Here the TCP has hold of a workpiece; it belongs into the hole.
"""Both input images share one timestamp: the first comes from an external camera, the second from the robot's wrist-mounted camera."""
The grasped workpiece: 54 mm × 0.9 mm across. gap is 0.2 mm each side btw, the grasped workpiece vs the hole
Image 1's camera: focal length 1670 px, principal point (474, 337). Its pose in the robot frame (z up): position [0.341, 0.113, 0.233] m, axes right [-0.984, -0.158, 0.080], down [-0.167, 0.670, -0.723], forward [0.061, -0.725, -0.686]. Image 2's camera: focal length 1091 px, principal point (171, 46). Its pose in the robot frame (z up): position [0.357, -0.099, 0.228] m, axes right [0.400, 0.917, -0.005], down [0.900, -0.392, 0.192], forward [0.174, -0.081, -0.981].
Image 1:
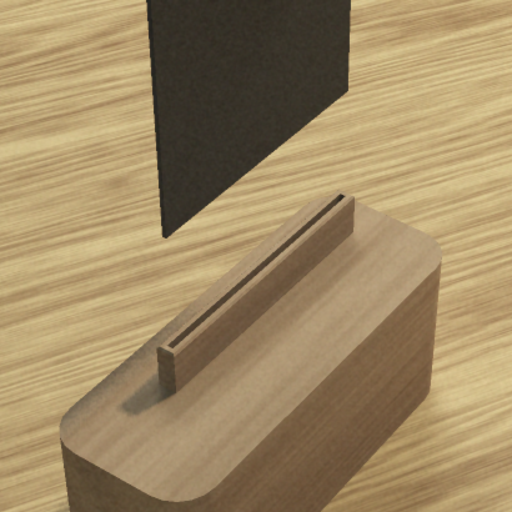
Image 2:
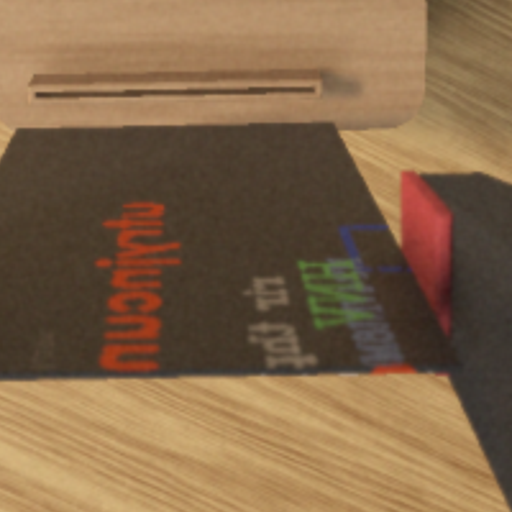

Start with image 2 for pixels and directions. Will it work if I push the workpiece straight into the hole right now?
Yes. It's lined up and straight, so push it straight in.
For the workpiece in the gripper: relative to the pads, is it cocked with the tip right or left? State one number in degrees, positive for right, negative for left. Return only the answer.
0.0
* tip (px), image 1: (260, 160)
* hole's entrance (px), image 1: (261, 266)
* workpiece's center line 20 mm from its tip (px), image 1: (259, 67)
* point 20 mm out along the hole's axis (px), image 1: (260, 183)
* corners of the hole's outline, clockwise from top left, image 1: (170, 342), (337, 196), (343, 198), (176, 345)
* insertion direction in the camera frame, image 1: [-0.08, 0.72, 0.69]
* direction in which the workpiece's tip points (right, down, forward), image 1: [-0.08, 0.72, 0.68]
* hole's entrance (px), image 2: (175, 92)
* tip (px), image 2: (174, 127)
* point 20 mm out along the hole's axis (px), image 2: (175, 119)
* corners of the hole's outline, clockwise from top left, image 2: (39, 91), (311, 86), (311, 93), (40, 98)
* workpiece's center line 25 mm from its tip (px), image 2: (174, 172)
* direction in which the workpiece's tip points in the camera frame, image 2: [0.00, -0.20, 0.98]
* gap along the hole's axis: 25.3 mm
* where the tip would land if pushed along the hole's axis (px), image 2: (174, 92)
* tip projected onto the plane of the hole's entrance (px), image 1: (261, 266)
